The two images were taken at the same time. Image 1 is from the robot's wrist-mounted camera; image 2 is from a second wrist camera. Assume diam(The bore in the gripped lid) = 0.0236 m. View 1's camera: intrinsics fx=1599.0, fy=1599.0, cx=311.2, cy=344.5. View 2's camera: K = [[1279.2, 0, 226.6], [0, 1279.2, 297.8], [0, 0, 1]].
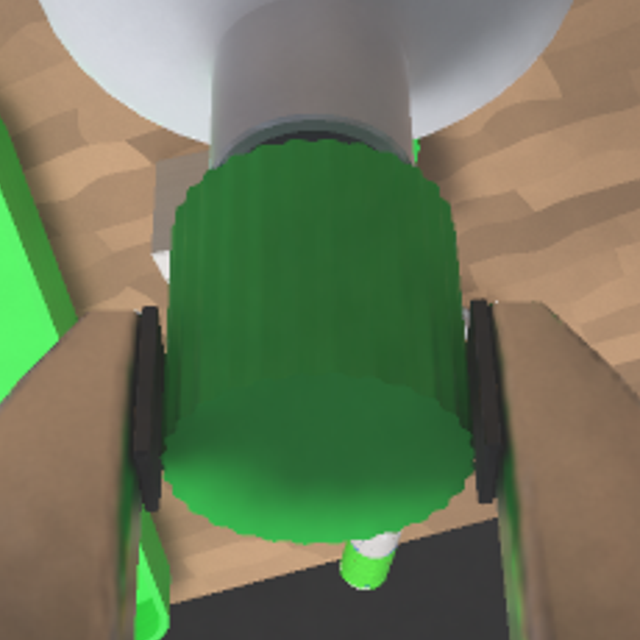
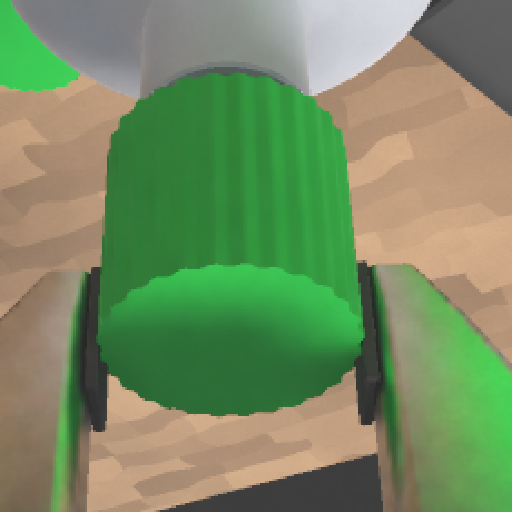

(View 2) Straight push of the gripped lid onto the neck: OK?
Yes. It's lined up and straight, so guide it straight on.
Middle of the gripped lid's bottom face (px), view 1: (313, 238)
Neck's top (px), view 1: (312, 190)
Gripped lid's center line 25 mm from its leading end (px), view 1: (317, 440)
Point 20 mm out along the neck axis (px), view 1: (315, 342)
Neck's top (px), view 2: (226, 128)
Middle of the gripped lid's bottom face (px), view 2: (226, 160)
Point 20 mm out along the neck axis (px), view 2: (228, 251)
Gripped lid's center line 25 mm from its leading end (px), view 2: (230, 325)
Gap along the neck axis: 6 mm
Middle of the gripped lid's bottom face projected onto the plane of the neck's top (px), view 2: (225, 125)
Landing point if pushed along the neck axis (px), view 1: (312, 194)
